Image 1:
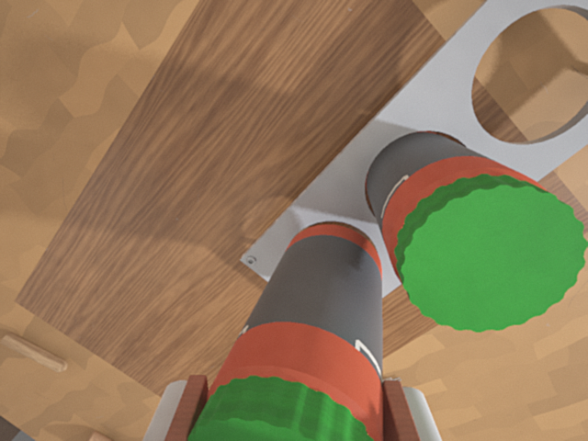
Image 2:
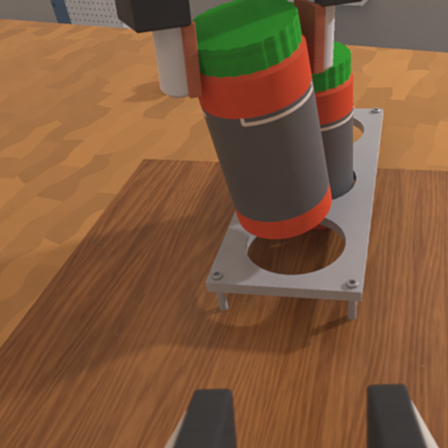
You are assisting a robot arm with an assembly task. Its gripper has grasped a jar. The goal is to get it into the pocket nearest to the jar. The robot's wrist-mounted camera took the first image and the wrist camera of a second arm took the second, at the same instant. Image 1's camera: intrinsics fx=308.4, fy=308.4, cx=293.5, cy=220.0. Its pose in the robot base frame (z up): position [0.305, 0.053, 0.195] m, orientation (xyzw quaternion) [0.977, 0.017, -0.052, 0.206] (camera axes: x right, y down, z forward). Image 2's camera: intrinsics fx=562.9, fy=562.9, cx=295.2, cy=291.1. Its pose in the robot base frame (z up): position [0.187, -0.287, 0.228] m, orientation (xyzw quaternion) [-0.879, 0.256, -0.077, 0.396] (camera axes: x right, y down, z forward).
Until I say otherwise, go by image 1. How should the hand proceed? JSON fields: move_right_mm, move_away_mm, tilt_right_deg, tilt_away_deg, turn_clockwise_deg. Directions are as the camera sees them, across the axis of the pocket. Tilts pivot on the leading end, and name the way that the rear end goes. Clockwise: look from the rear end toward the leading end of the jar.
{"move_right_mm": -0.4, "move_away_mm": 9.3, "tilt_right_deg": 8, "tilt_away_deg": -1, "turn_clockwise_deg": 0}
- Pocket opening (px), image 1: [331, 263]
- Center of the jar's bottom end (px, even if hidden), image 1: [331, 266]
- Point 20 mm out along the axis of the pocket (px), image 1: [331, 281]
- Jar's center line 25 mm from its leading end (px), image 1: [324, 293]
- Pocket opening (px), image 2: [295, 242]
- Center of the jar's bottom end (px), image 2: [284, 208]
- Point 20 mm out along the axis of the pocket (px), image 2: [293, 214]
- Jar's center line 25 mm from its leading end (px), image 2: [276, 173]
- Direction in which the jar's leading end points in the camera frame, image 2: [0.18, 0.66, 0.73]
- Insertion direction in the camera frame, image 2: [0.07, 0.74, 0.67]
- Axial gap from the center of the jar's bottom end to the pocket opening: 18.7 mm
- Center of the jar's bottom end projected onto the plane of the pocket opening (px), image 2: [287, 234]
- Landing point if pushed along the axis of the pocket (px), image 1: [331, 250]
